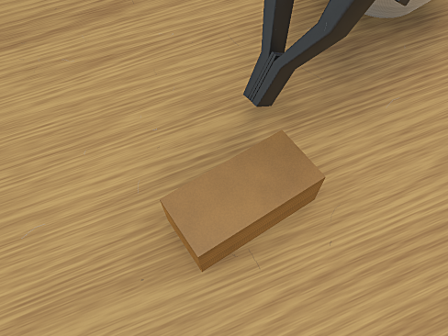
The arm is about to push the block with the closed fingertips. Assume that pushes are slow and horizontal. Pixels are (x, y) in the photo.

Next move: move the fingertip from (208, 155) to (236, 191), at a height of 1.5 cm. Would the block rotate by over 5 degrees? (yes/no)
no

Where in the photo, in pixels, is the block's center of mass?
(242, 199)

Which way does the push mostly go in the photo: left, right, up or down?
down
